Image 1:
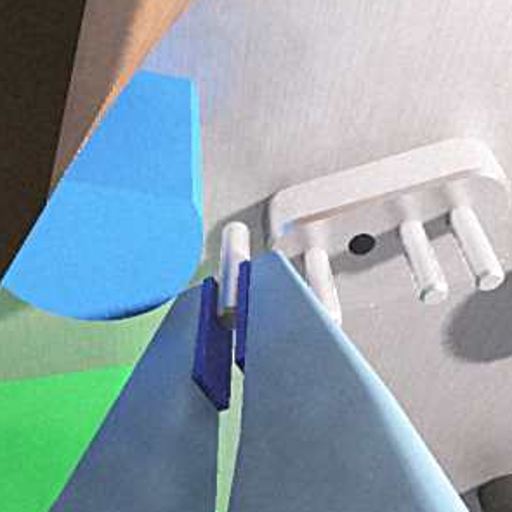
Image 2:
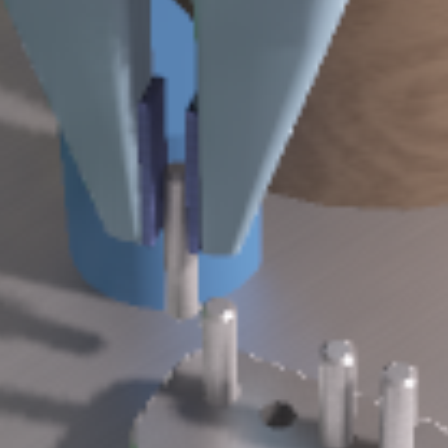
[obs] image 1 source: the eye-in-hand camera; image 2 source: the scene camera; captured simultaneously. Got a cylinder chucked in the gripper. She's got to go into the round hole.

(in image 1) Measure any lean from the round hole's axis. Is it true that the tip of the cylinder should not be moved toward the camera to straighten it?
No
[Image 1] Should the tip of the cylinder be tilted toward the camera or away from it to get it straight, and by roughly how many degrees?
Toward the camera, 6°
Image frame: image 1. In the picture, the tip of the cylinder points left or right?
right
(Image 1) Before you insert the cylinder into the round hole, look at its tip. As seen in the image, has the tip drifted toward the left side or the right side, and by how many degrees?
The right side, 3 degrees
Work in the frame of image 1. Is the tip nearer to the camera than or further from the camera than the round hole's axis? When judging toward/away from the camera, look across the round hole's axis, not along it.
Nearer
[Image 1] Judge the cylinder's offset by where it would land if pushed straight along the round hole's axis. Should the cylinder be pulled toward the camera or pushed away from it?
pushed
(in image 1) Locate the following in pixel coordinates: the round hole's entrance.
(361, 244)
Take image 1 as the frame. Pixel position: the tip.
(236, 231)
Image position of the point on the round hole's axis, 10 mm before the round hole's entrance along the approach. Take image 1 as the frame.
(371, 276)
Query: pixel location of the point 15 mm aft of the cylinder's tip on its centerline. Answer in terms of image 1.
(233, 274)
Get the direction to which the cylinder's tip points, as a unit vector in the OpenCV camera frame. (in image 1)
[0.02, -0.65, 0.76]
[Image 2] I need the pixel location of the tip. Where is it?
(182, 312)
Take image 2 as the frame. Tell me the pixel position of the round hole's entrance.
(278, 415)
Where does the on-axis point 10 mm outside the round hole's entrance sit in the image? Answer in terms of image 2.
(278, 371)
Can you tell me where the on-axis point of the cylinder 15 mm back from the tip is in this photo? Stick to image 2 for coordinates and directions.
(180, 238)
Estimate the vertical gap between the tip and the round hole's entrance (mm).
0 mm
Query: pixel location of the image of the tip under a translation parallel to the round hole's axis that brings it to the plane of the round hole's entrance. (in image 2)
(182, 314)
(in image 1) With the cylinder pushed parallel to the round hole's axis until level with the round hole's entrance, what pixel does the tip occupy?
(236, 230)
